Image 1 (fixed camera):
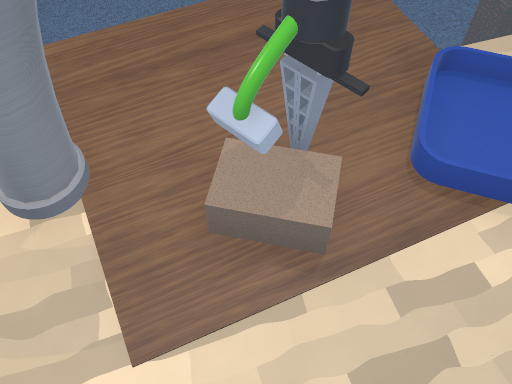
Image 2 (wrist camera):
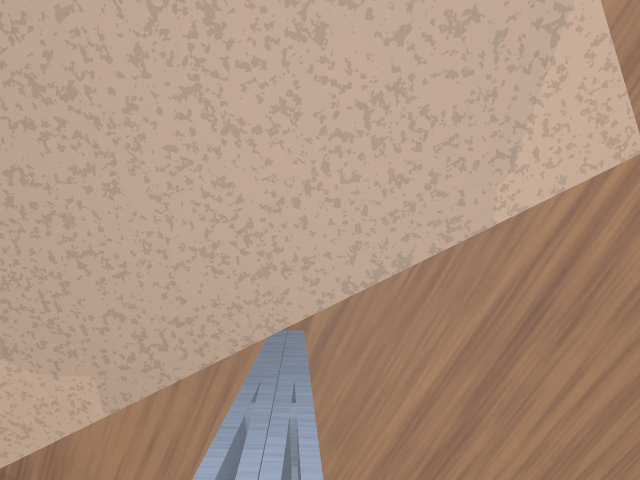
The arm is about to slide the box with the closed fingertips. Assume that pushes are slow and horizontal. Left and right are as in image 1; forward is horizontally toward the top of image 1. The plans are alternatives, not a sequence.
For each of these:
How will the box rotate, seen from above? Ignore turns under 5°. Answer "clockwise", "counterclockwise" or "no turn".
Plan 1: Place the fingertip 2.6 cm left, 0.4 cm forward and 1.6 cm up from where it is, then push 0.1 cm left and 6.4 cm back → no turn
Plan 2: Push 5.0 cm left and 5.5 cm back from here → counterclockwise
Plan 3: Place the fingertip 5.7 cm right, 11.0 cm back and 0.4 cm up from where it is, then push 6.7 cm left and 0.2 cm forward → clockwise
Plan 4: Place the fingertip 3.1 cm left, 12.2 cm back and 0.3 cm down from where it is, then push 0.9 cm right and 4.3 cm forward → counterclockwise
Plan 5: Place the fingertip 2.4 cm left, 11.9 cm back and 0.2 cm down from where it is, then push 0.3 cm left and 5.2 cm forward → no turn
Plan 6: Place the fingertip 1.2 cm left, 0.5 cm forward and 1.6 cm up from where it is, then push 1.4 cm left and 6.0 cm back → no turn
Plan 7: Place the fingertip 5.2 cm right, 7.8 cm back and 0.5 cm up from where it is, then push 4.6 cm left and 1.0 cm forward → no turn
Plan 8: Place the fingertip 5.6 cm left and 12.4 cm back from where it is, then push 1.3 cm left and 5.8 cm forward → clockwise
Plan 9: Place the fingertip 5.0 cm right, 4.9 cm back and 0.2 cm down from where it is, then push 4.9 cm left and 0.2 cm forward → counterclockwise
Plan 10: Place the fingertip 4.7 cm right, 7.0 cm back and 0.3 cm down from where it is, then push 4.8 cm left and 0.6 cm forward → no turn
